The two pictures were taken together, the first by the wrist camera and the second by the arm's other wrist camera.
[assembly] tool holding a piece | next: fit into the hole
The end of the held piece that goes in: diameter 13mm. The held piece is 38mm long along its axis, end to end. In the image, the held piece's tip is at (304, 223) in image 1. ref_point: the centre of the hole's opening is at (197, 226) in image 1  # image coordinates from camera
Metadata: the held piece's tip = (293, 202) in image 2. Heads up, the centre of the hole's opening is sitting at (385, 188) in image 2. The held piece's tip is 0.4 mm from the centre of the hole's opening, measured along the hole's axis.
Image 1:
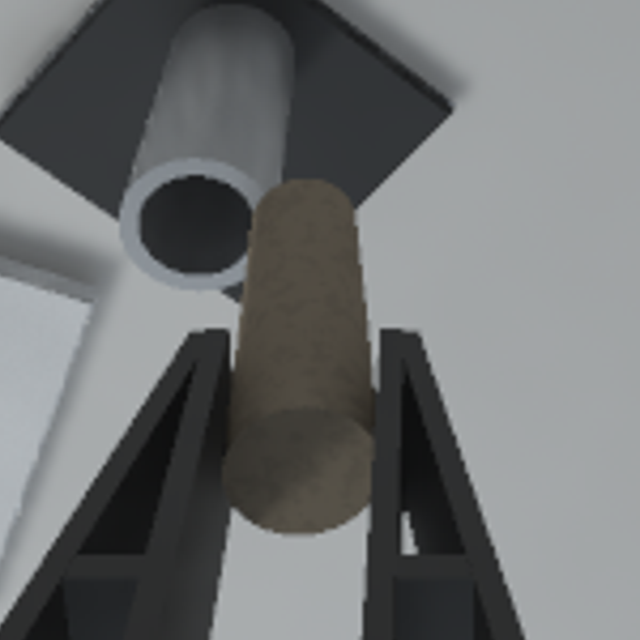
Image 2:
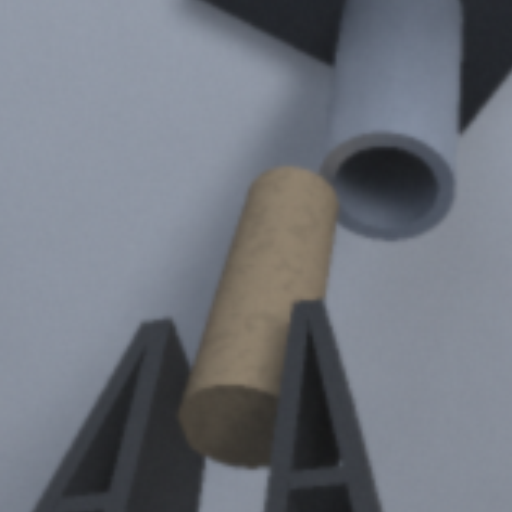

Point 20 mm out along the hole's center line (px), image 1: (171, 344)
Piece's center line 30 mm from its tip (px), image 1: (303, 409)
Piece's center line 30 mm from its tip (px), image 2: (252, 375)
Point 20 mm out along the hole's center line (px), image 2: (375, 295)
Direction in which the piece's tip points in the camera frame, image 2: [0.12, -0.63, 0.77]
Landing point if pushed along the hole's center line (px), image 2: (293, 200)
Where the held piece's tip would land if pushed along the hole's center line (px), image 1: (304, 221)

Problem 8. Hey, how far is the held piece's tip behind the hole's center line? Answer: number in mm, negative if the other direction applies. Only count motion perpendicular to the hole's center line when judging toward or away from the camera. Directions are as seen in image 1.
-2.4
